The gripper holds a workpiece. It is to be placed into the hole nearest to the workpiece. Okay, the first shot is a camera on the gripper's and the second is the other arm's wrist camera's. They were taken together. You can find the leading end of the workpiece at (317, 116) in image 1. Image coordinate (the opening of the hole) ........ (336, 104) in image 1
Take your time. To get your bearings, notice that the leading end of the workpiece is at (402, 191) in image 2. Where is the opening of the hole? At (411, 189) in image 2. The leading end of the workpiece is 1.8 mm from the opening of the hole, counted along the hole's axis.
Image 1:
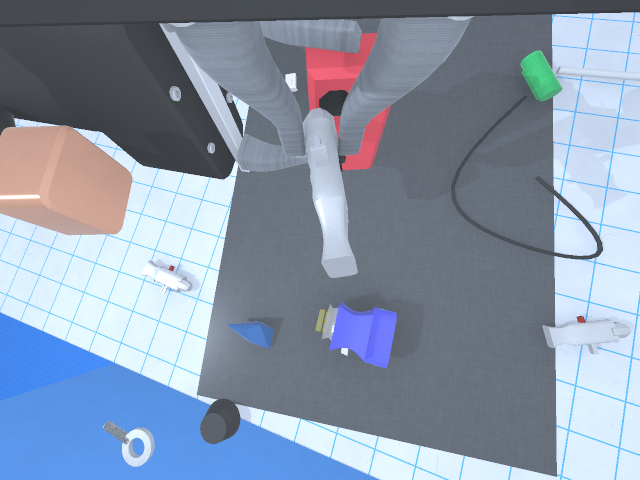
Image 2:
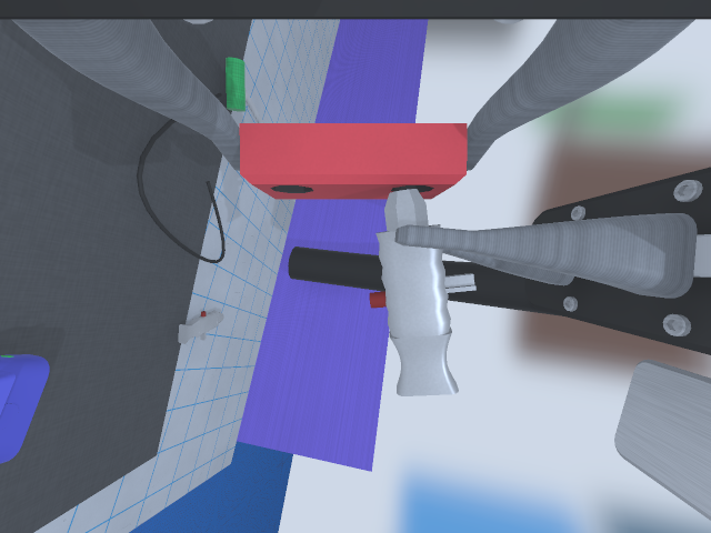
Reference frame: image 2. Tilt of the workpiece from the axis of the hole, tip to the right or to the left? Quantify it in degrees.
Left, 7 degrees
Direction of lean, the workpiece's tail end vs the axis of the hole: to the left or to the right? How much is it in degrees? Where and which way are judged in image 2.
Right, 7 degrees
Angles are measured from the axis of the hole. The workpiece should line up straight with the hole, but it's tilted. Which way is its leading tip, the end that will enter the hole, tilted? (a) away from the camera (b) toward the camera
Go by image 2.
b
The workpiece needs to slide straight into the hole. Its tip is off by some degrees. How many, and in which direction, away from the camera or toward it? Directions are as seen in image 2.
5 degrees, toward the camera.
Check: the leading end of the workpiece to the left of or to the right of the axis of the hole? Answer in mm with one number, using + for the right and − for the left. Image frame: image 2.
-2.6
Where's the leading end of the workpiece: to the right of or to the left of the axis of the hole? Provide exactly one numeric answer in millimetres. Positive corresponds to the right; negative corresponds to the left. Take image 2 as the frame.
-2.6
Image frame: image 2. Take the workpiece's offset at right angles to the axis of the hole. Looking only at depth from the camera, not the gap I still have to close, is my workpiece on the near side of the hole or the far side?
It's on the near side.
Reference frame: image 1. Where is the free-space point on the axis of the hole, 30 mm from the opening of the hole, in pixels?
(342, 179)
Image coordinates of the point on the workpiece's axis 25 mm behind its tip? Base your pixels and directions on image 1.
(325, 171)
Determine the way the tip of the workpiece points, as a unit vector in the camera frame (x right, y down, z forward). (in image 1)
[-0.11, -0.90, 0.43]
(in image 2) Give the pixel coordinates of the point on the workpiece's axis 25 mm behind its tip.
(413, 278)
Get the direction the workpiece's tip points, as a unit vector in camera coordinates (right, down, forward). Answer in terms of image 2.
[-0.14, -0.99, -0.10]
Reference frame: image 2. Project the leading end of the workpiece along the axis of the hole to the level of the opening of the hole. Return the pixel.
(403, 184)
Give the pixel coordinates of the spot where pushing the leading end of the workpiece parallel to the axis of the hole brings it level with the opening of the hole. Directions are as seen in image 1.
(317, 112)
